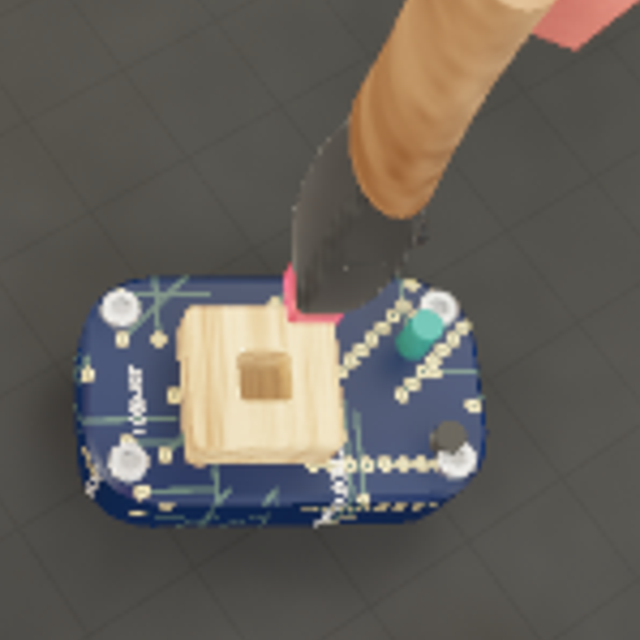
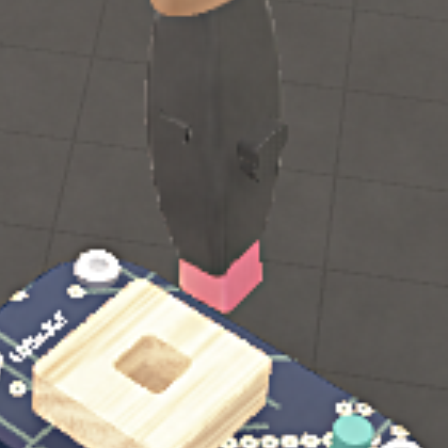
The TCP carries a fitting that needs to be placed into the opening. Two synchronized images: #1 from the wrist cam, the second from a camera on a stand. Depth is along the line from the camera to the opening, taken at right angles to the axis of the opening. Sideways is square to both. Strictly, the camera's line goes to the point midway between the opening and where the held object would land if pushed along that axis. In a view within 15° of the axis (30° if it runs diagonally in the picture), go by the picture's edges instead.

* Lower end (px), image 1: [311, 299]
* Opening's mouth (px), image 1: [265, 375]
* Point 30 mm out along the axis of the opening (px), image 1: [322, 280]
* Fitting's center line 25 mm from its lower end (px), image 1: [352, 223]
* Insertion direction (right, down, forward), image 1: [-0.08, 0.30, 0.95]
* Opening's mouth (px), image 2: [152, 362]
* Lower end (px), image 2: [220, 284]
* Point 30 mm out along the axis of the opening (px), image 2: [171, 172]
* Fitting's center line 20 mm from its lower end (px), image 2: [216, 155]
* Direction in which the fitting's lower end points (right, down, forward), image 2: [0.11, 0.72, 0.69]
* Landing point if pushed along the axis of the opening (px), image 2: [212, 351]
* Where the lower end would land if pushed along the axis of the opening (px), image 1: [291, 333]
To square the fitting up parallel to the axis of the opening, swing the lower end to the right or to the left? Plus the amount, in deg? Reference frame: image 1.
1 degree left
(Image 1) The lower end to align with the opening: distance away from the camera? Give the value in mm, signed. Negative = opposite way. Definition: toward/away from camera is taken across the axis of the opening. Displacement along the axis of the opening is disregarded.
-7
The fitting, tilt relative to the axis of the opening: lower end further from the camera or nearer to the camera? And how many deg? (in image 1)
6 degrees further
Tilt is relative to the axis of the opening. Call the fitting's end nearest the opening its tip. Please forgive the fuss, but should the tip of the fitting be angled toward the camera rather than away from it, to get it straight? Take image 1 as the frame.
Yes
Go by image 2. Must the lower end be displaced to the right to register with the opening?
No
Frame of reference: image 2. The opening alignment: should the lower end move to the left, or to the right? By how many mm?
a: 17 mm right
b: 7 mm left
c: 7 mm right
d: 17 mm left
b
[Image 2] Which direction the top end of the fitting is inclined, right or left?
It is inclined to the left.
